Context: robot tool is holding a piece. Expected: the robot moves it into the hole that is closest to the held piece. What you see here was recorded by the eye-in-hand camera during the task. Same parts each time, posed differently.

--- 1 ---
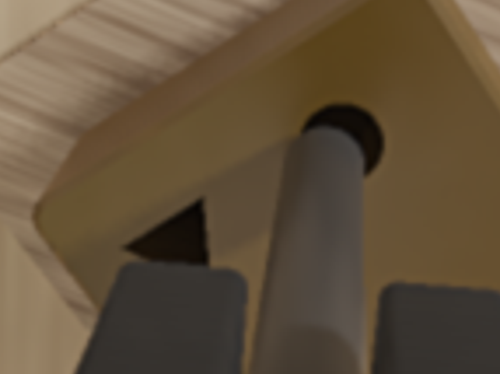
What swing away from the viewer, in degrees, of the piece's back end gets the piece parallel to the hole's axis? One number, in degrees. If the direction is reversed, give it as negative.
0
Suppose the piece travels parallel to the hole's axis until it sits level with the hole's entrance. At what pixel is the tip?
(324, 161)
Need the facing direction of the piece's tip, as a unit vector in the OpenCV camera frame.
[0.00, -0.30, 0.96]

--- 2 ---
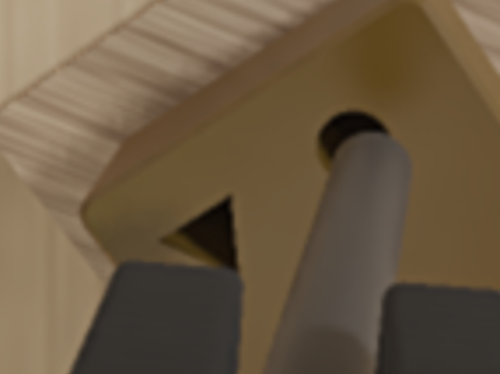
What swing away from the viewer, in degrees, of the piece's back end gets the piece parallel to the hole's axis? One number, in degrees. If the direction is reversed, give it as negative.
0
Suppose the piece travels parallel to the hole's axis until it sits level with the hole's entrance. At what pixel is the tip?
(376, 122)
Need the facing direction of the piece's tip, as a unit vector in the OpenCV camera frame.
[0.08, -0.29, 0.95]

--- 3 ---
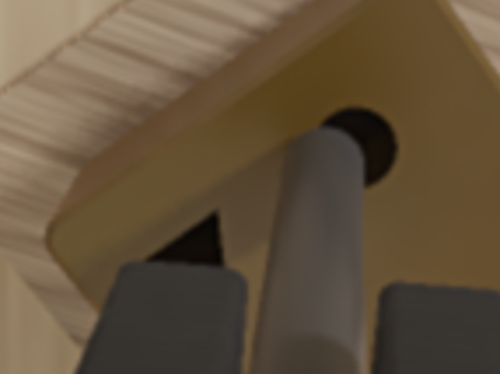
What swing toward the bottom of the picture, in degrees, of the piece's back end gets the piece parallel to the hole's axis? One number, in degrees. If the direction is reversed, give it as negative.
-4
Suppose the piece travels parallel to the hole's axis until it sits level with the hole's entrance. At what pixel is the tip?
(323, 163)
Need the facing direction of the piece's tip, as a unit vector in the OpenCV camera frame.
[0.00, -0.30, 0.96]
